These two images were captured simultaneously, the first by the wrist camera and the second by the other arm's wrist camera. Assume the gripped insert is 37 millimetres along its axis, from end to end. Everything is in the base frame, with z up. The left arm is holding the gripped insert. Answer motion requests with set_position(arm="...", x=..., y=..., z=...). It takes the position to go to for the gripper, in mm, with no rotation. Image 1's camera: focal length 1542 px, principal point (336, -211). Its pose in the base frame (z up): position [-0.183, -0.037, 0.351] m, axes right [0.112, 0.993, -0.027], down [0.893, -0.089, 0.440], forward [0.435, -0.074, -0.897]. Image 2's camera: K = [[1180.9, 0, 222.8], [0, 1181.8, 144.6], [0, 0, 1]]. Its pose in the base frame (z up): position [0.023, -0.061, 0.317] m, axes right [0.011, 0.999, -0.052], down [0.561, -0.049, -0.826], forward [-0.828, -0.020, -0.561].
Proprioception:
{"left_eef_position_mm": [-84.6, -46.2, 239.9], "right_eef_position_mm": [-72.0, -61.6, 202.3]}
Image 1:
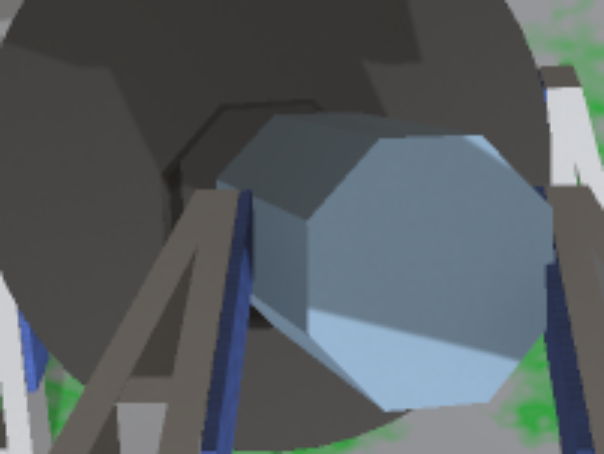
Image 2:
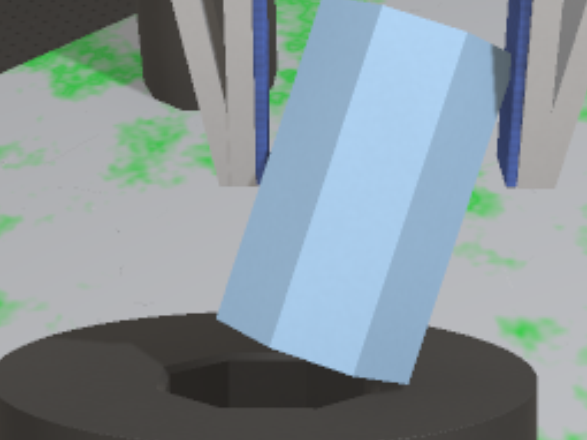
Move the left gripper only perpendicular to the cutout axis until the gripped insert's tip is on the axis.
set_position(arm="left", x=-84.8, y=-51.0, z=240.0)

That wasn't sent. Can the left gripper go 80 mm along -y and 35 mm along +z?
set_position(arm="left", x=-84.6, y=-126.2, z=274.9)
